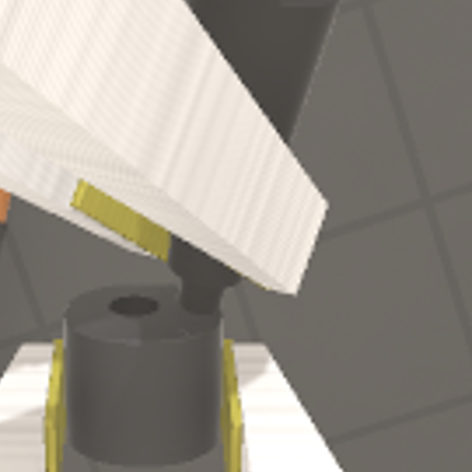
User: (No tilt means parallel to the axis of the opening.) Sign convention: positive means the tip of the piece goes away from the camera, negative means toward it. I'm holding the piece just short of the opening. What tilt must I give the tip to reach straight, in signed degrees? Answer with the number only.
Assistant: -10

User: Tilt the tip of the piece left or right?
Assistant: Right

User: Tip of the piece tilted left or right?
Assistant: Left

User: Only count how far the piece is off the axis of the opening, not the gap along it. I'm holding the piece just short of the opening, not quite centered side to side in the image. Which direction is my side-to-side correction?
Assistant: Leftward.

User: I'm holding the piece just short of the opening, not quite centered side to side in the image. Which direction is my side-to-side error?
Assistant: Rightward.

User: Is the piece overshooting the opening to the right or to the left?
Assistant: right
